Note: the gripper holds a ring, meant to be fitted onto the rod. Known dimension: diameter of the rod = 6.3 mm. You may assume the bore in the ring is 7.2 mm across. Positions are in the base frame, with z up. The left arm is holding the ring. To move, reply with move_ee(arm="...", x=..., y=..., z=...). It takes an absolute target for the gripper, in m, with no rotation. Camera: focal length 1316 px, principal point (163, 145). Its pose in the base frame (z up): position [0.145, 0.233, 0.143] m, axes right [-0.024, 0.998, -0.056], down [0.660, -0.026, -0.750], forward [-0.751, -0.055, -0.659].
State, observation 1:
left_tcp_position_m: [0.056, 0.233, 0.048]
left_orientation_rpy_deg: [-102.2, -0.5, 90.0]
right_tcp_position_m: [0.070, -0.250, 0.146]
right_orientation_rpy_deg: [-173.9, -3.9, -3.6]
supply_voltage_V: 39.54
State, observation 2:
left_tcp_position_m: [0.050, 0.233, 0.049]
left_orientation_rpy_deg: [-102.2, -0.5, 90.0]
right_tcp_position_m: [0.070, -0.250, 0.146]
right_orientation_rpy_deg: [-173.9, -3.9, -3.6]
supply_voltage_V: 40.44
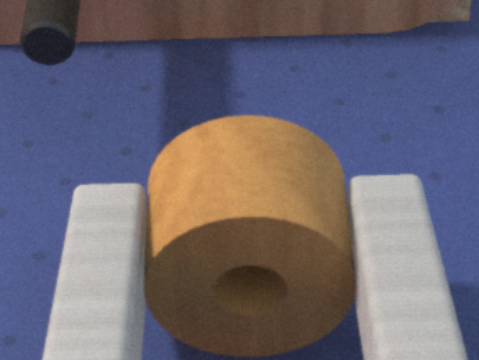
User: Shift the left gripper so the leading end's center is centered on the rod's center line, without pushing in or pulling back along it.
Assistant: move_ee(arm="left", x=0.050, y=0.211, z=0.052)
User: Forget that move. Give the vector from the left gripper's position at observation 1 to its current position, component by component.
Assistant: [-0.006, 0.000, 0.001]
